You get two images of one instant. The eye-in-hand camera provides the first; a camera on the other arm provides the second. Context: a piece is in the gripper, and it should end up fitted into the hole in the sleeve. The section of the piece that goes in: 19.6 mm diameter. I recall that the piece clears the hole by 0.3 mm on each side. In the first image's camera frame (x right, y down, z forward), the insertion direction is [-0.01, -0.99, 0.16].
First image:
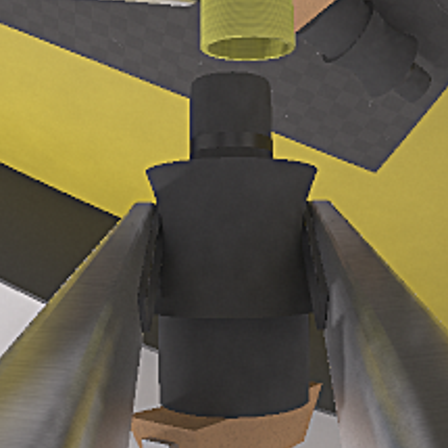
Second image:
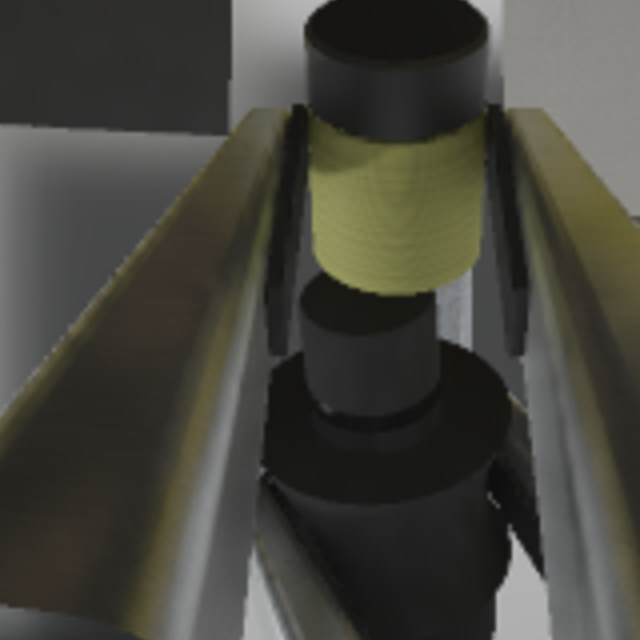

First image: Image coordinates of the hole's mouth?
(248, 48)
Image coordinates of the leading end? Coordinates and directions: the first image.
(230, 84)
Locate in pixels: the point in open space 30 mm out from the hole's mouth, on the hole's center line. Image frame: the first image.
(249, 172)
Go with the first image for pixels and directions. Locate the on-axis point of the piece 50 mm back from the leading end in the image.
(233, 294)
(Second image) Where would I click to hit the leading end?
(366, 295)
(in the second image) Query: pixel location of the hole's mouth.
(397, 241)
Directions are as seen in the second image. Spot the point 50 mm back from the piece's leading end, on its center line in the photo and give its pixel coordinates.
(389, 534)
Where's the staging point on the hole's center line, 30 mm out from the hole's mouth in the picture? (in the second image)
(397, 396)
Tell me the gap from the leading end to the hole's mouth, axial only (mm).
8.5 mm
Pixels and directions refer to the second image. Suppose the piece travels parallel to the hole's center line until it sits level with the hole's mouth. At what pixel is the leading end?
(365, 247)
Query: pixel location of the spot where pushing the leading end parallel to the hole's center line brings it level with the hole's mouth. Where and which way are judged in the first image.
(230, 50)
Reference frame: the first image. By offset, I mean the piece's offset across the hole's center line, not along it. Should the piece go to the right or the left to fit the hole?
It should go to the right.
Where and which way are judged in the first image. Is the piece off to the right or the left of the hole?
It's off to the left.
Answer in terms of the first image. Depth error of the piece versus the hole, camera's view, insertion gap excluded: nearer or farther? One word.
farther
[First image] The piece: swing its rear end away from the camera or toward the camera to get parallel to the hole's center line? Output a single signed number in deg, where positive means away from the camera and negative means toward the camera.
+5
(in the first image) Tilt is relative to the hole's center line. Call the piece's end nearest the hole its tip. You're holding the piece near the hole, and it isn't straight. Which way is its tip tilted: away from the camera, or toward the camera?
away
